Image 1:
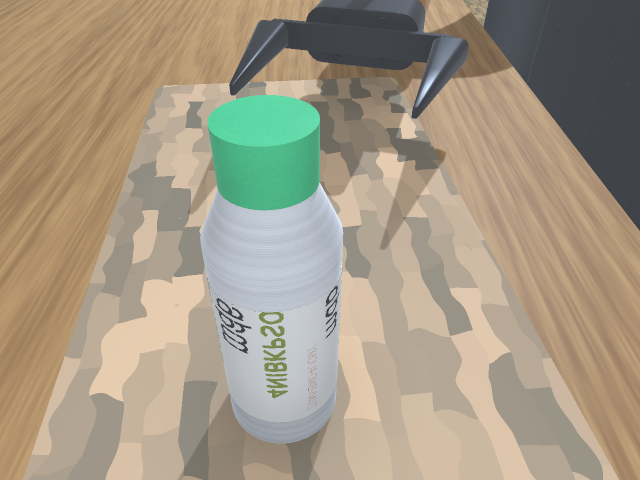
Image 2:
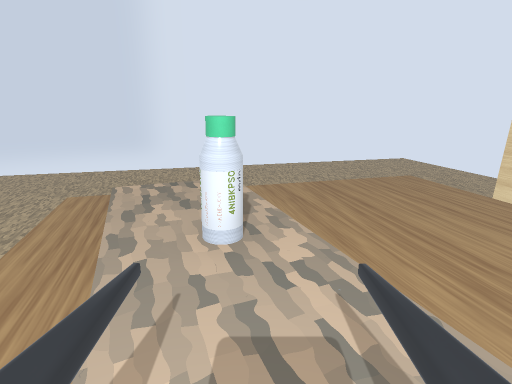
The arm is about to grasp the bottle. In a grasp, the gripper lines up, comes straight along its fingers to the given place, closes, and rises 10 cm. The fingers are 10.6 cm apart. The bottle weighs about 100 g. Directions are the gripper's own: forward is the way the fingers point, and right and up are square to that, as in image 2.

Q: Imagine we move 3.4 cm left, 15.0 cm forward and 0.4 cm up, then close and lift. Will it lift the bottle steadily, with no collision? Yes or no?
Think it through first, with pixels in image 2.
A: Open fingertips: [160, 183] and [269, 184]
Their height above the table: 5.7 cm
Way in: clear.
The fingers overlap it by 1.6 cm from their tips.
Width at the pads: 3.9 cm
Once gripped, the pads press on it about 15° from head-on.
Weight: about 100 g
Center of mass: [221, 186]
The pads can hold that.
Answer: Yes
